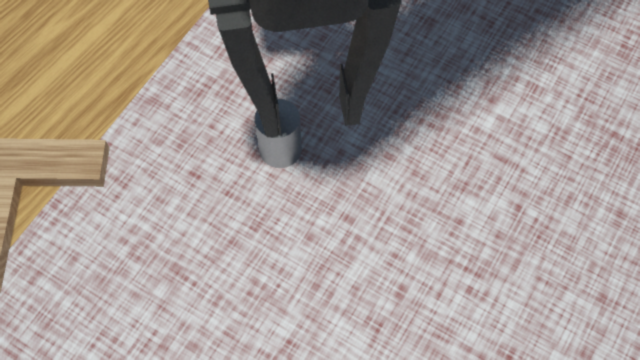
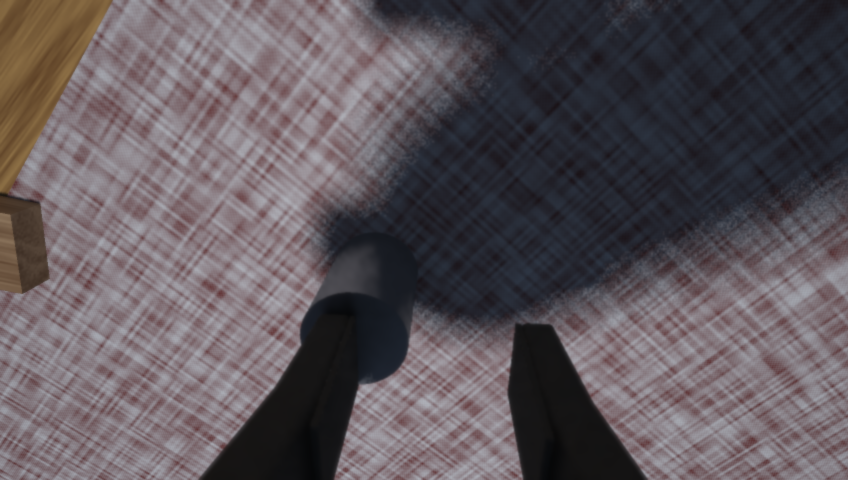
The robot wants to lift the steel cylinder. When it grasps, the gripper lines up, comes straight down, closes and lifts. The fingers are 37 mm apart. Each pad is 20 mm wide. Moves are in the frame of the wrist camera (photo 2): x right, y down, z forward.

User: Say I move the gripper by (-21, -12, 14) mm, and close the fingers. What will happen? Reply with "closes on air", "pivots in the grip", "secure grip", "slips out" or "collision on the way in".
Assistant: secure grip
